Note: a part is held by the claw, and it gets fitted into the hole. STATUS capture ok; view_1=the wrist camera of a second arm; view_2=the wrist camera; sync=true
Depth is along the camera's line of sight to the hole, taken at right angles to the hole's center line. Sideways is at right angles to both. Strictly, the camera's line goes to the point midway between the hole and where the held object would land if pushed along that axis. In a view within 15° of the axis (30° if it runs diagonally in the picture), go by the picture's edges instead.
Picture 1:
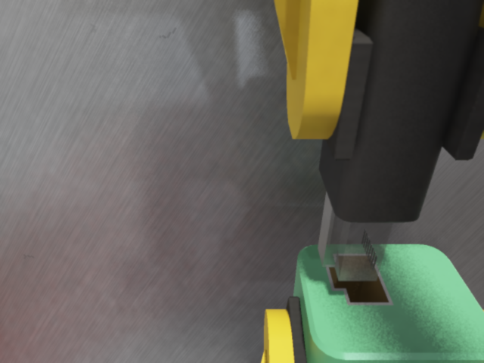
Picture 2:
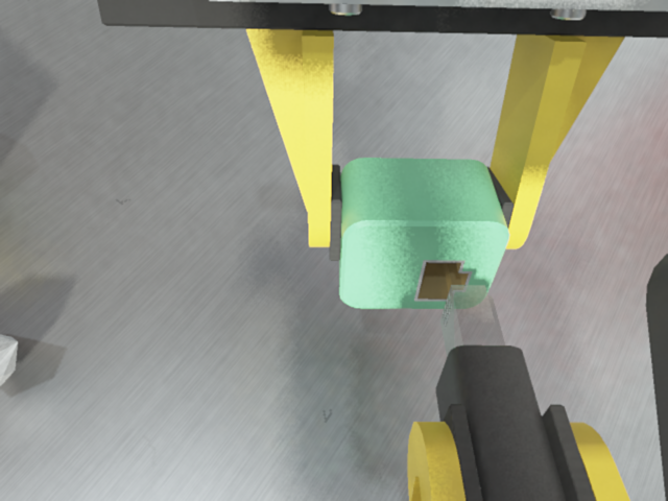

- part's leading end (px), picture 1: [349, 258]
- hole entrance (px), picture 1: [360, 277]
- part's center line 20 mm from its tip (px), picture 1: [369, 165]
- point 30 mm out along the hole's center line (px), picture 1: [394, 141]
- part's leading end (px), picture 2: [461, 302]
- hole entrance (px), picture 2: [438, 281]
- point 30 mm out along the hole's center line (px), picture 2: [464, 417]
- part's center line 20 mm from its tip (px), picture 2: [481, 394]
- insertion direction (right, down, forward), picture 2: [-0.01, -0.73, 0.68]
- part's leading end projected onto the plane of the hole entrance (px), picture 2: [456, 278]
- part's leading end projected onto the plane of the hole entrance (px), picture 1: [344, 281]
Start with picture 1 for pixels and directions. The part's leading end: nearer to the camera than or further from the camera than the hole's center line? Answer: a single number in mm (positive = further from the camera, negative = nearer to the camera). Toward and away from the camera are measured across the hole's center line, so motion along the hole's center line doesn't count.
-2.4
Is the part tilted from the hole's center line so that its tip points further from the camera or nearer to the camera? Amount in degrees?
0°
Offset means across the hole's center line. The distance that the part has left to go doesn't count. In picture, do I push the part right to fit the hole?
Yes
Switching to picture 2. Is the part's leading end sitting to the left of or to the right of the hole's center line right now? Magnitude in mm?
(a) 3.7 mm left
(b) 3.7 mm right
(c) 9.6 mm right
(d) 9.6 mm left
b
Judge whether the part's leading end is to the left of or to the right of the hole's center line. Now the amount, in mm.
3.7 mm right
